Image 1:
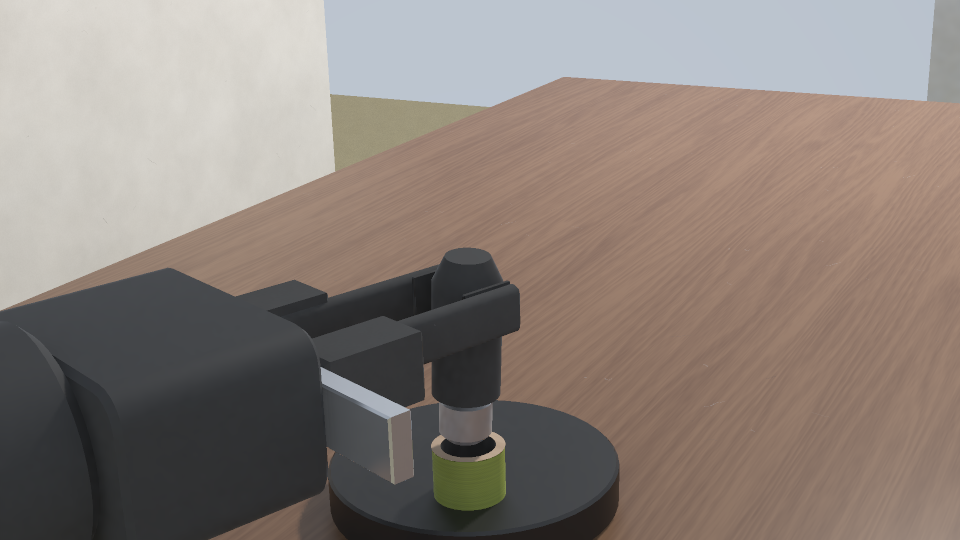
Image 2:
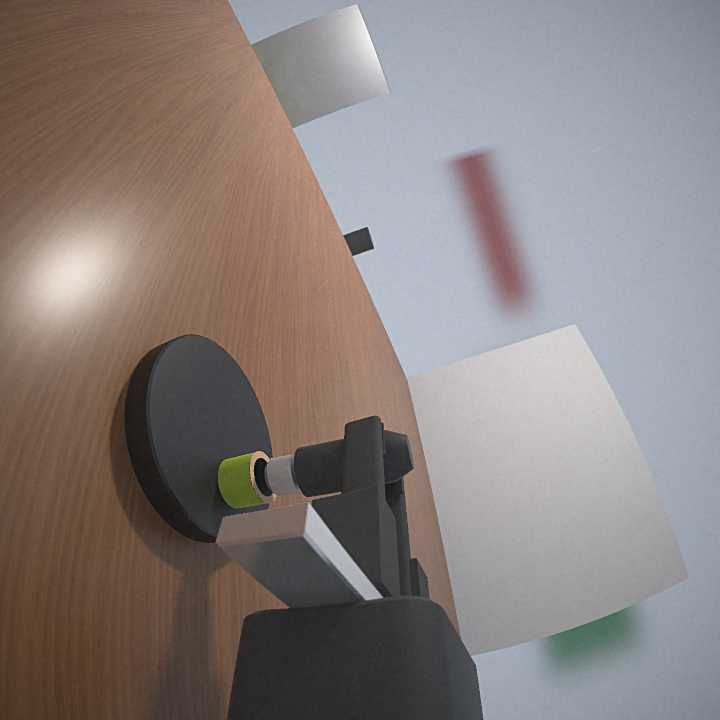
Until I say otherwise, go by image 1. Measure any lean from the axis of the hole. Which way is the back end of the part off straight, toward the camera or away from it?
Toward the camera, by 3°.

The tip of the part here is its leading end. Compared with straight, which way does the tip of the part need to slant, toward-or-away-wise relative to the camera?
Toward the camera

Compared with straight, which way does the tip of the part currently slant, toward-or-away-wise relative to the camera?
Away from the camera

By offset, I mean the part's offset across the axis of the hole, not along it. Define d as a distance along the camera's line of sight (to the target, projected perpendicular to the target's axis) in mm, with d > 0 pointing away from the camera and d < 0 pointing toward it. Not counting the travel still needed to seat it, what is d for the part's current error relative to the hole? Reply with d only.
-0.7

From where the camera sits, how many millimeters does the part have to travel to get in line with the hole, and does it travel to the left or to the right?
0.7 mm, to the right

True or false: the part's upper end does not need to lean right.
true

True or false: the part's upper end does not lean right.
false
